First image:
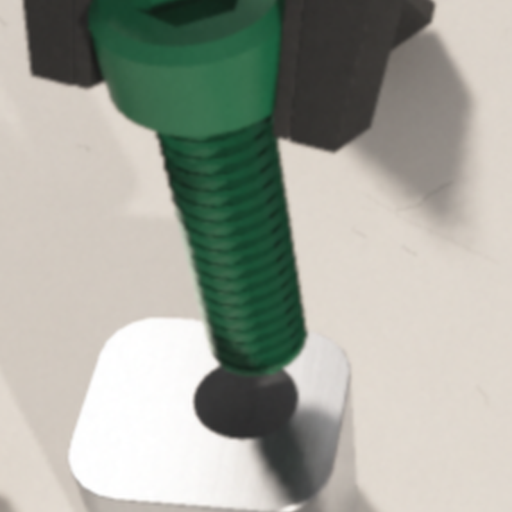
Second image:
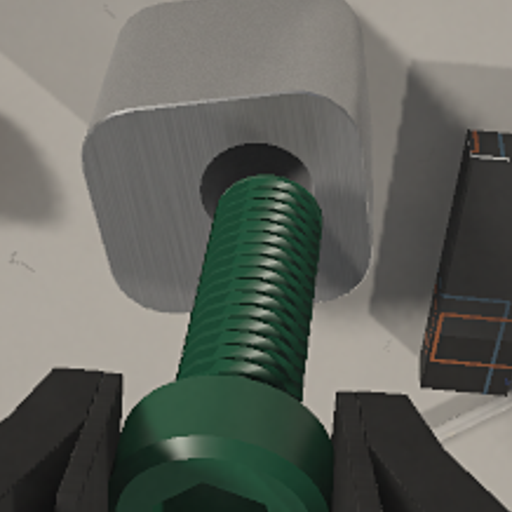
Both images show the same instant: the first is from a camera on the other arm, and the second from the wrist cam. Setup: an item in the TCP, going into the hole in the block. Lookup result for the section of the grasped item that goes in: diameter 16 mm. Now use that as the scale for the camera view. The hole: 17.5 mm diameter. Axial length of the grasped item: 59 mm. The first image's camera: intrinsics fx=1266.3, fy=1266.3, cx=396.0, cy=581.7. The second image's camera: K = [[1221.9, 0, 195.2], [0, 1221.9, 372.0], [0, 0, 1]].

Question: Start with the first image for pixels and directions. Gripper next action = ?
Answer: Tilt the item's rear end 2° right, pivoting on its tip. Shift the item 3.4 mm left and 1.6 mm towards the camera. Then push it straight in.

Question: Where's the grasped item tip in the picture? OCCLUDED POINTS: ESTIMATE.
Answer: (258, 341)

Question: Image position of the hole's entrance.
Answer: (245, 398)

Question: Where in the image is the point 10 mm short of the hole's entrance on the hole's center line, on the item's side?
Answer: (238, 356)

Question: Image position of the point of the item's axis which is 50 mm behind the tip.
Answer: (202, 56)

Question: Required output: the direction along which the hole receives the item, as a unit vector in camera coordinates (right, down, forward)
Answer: [0.01, 0.54, 0.84]

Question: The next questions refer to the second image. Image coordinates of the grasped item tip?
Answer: (268, 219)

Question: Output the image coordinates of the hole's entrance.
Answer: (257, 192)

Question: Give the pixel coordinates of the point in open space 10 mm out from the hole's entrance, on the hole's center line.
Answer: (252, 231)

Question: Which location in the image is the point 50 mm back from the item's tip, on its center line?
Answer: (224, 470)

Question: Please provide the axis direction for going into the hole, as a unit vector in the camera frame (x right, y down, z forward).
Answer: [0.10, -0.66, 0.74]

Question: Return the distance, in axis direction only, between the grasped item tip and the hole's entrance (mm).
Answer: 11.0 mm

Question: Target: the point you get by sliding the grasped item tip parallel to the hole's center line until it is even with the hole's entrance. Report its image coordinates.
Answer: (273, 177)

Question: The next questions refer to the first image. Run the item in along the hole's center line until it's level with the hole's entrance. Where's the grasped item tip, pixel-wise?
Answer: (265, 388)

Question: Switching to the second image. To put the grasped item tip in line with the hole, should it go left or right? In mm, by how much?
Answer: left, 2.1 mm
